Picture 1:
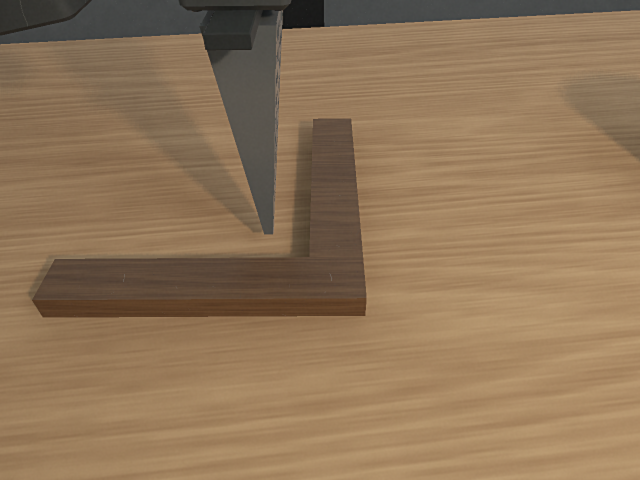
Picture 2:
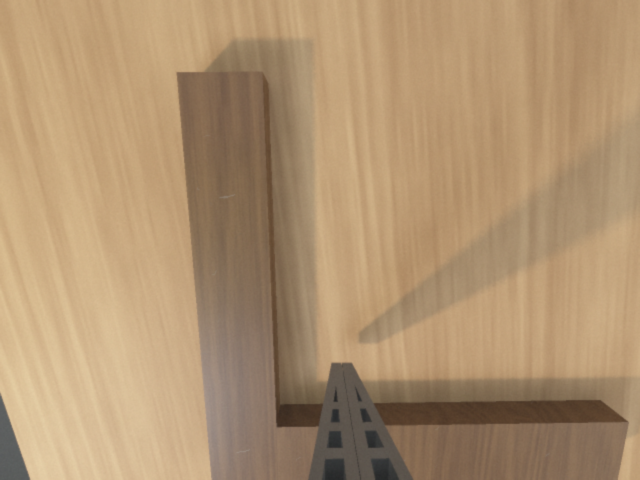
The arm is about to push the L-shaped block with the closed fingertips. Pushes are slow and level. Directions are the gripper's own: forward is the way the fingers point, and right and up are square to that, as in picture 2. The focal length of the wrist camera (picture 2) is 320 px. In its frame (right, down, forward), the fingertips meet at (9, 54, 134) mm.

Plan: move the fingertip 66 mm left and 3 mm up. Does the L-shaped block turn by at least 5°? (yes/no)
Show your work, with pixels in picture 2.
The push goes from (341, 368) to (182, 363).
In picture 2, it goes mostly left.
The center of mass is at (340, 369).
The push's line passes through the center of mass.
Pushing left, through the center of mass, slides it with almost no turn.
Answer: no
